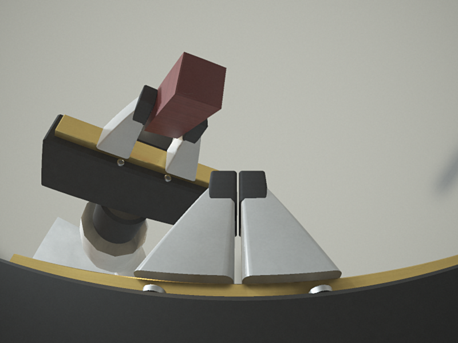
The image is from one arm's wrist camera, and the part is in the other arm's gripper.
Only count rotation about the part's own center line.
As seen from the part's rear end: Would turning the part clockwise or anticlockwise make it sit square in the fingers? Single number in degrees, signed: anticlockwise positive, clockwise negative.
+7
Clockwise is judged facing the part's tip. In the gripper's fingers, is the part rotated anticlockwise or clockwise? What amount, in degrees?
Anticlockwise, 7°
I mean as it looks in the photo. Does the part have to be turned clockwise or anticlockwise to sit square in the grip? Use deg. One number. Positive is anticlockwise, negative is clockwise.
-7
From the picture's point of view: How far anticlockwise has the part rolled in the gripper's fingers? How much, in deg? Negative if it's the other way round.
+7
